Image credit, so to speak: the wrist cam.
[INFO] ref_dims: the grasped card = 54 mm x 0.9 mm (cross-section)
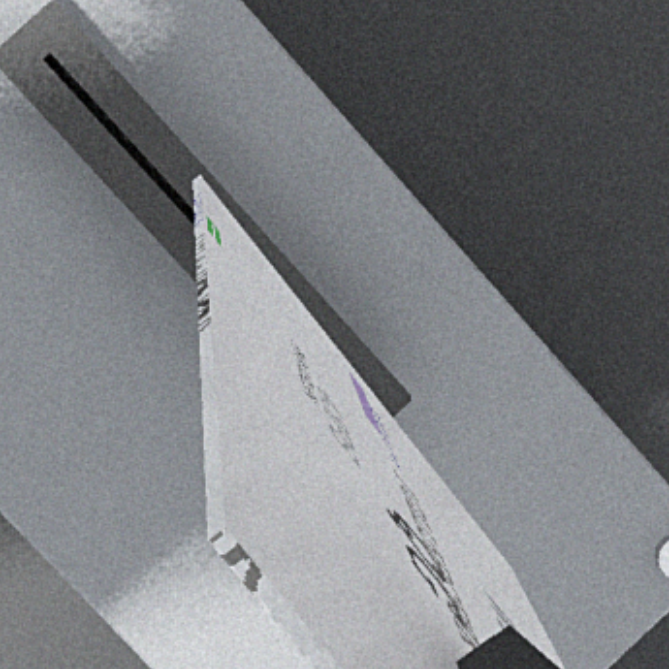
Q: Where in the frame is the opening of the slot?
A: [206, 231]
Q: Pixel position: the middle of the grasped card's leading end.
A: [355, 377]
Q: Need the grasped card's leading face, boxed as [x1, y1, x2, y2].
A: [201, 185, 503, 561]
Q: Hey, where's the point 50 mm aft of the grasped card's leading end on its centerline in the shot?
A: [446, 605]
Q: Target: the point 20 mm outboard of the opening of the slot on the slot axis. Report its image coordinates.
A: [230, 254]
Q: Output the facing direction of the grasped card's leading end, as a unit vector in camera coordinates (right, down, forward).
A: [0.00, -0.15, 0.99]
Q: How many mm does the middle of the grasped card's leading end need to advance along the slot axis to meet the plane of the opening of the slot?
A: Hard to tell when looking along the axis: probably 3 to 19 mm. A look from the side would help.
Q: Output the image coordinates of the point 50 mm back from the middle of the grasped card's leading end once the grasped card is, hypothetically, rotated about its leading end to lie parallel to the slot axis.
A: [522, 540]
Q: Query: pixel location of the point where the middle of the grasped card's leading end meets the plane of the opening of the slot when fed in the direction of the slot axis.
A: [323, 346]
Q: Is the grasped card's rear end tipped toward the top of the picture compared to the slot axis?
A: no
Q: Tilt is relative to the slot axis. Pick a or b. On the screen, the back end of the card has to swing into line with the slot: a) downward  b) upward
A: b
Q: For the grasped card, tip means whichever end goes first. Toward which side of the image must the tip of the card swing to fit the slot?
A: Left
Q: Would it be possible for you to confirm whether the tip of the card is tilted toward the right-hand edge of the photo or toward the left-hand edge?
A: It is tilted toward the right-hand edge.
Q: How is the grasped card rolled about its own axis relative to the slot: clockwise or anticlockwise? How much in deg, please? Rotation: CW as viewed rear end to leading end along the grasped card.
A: clockwise, 4°
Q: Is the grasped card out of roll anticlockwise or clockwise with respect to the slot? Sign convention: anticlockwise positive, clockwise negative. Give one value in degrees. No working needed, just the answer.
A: -4
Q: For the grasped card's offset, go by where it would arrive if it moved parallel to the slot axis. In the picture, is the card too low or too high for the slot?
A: It's too low in the picture.
